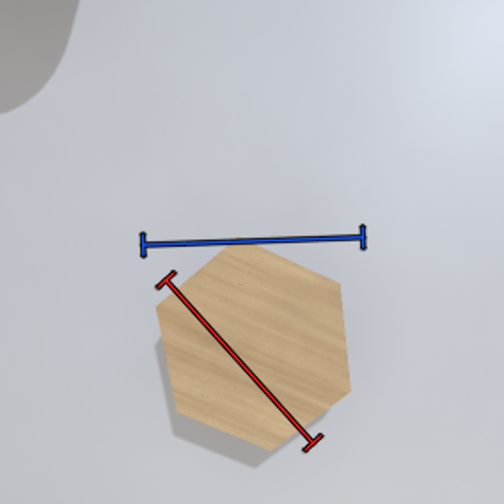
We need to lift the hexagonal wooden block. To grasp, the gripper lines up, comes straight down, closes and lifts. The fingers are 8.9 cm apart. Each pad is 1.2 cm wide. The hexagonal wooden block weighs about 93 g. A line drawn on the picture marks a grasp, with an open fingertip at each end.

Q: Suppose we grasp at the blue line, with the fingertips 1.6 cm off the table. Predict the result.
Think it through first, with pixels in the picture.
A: Open fingertips: (143, 245) and (363, 237)
Way in: clear.
The fingers overlap it by 1.9 cm from their tips.
They meet a corner or a slope.
That's too steep for friction to hold.
Answer: It slips out as the fingers close.
